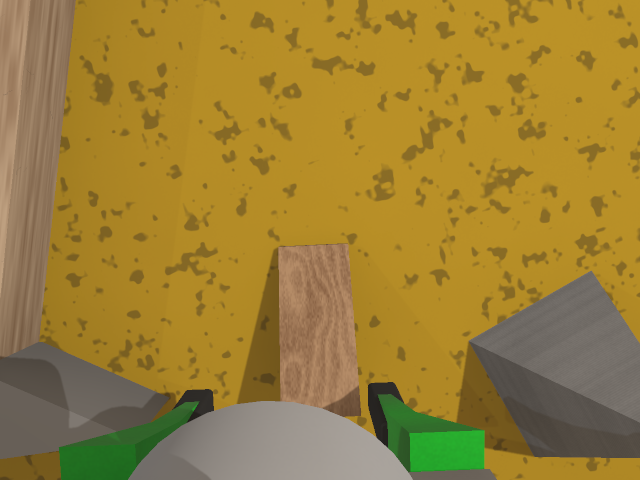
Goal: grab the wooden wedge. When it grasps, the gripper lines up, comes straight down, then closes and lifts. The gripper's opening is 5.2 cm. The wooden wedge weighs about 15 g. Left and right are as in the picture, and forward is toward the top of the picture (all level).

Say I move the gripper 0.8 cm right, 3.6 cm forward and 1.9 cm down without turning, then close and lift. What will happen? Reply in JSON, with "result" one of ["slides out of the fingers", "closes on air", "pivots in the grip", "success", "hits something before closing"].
{"result": "success"}

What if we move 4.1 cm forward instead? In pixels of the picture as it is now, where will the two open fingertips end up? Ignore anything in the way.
(211, 282) and (368, 276)

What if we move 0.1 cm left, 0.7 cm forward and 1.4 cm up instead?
(198, 401) and (369, 395)

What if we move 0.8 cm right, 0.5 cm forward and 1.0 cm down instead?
(243, 376) and (387, 370)

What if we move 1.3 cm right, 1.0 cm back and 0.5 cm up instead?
(249, 439) and (407, 433)

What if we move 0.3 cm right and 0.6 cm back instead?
(223, 418) and (377, 412)

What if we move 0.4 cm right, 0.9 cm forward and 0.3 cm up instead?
(224, 379) and (382, 373)
